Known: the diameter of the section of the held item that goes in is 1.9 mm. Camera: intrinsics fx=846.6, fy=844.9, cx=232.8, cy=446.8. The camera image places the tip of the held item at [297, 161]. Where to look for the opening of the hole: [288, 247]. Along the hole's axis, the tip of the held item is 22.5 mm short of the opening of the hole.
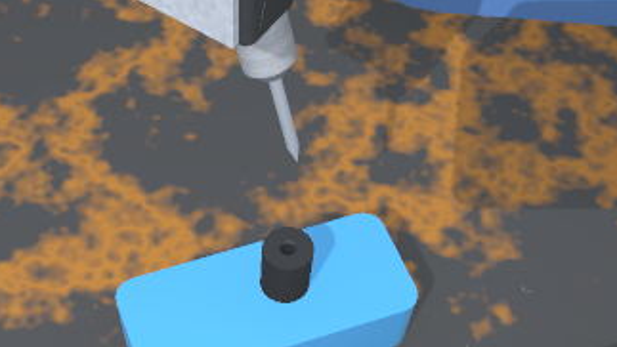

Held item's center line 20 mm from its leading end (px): [265, 44]
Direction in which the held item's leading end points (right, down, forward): [0.28, 0.55, 0.79]
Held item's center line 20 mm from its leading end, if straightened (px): [307, 57]
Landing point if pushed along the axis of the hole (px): [288, 248]

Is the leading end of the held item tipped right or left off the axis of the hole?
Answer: Right

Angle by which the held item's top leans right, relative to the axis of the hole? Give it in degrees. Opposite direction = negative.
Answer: -17.6

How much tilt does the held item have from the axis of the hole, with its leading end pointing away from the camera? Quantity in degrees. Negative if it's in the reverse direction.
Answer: -9.8
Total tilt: 20.1°
